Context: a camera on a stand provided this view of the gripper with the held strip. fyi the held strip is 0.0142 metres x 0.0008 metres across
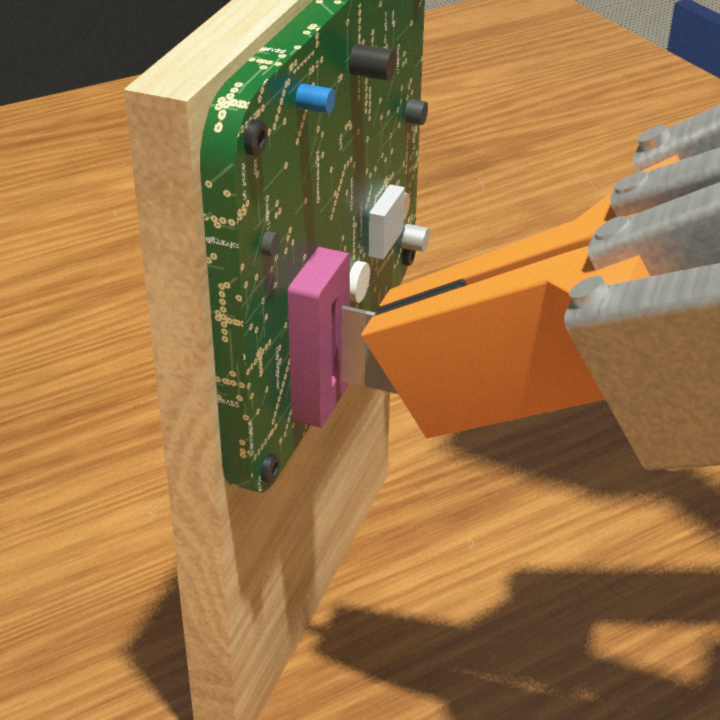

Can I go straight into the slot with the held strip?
Yes. It's lined up and straight, so push it straight in.

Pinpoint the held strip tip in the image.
[342, 343]

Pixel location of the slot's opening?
[335, 342]

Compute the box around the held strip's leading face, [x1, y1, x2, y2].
[341, 305, 343, 380]

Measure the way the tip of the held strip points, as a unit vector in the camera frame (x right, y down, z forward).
[-0.94, -0.22, 0.28]

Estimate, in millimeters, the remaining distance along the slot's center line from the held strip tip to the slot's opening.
1 mm

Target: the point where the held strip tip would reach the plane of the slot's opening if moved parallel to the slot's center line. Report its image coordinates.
[335, 342]

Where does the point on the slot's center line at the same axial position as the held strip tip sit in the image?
[342, 343]
